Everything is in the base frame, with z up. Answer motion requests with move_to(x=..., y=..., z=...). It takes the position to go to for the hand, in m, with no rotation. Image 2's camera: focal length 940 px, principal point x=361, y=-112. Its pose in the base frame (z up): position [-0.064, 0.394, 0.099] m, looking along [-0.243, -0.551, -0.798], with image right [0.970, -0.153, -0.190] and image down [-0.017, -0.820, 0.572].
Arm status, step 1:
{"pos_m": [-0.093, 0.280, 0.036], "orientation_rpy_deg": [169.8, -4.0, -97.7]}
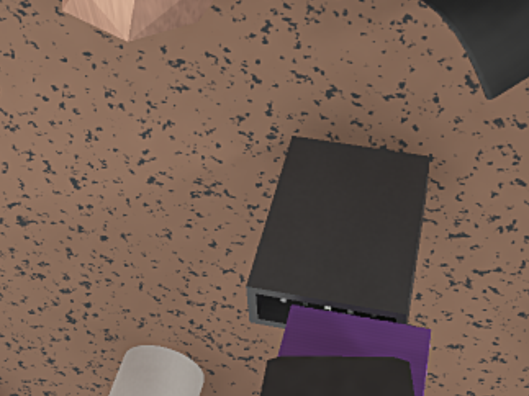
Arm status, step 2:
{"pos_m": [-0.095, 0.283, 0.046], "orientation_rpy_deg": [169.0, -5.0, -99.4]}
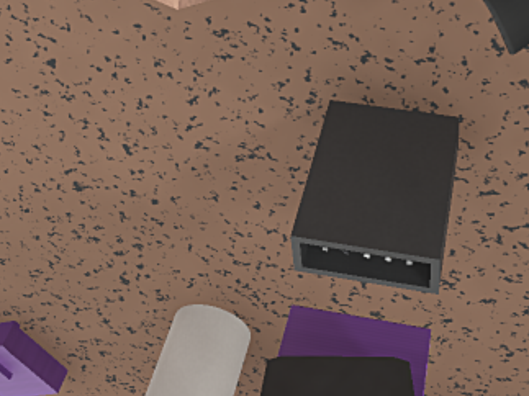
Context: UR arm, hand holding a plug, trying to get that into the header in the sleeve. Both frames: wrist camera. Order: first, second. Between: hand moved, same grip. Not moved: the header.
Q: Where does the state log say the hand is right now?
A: [-0.095, 0.283, 0.046]
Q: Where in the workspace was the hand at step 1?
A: [-0.093, 0.280, 0.036]
